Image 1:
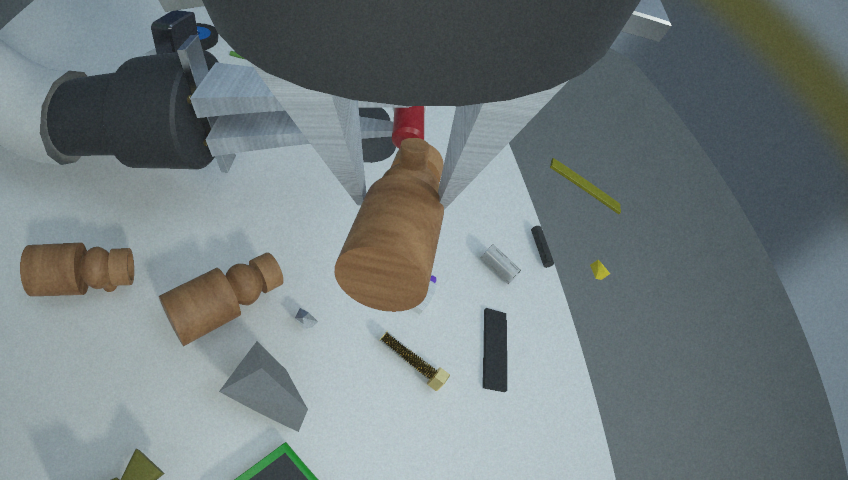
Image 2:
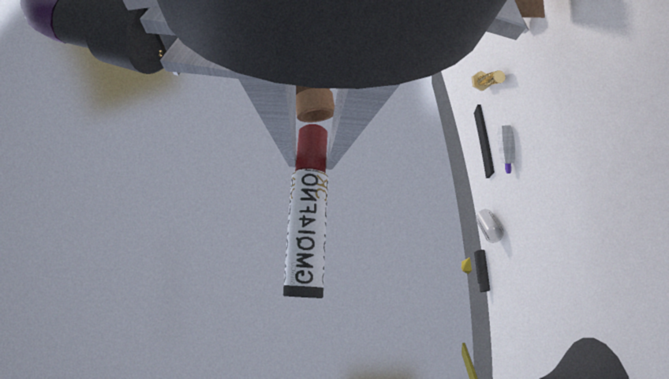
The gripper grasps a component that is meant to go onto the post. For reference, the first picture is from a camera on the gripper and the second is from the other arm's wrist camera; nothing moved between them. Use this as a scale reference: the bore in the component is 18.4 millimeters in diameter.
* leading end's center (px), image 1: x=419, y=162
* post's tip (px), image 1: x=407, y=141
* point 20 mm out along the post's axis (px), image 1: x=406, y=169
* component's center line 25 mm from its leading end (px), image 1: x=409, y=191
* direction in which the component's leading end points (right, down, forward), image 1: [0.17, -0.68, 0.71]
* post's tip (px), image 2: x=313, y=129
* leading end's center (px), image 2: x=316, y=115
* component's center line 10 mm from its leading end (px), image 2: x=314, y=101
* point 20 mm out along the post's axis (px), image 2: x=315, y=101
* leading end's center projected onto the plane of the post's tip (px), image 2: x=315, y=134
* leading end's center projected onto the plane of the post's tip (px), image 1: x=419, y=144
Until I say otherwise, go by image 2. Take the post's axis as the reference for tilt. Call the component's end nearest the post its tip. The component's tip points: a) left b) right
b
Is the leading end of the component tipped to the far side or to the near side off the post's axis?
far side
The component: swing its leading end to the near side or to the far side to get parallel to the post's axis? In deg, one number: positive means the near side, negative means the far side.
10.4
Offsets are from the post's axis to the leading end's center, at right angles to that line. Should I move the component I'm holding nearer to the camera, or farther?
I should move it nearer.
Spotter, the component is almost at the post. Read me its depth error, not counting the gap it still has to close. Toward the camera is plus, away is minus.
-6.3 mm
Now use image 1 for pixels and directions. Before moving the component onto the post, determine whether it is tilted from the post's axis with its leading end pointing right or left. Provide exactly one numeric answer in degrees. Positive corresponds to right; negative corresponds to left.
9.8
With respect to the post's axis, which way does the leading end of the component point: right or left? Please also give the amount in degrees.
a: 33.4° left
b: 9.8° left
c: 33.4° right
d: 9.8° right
d
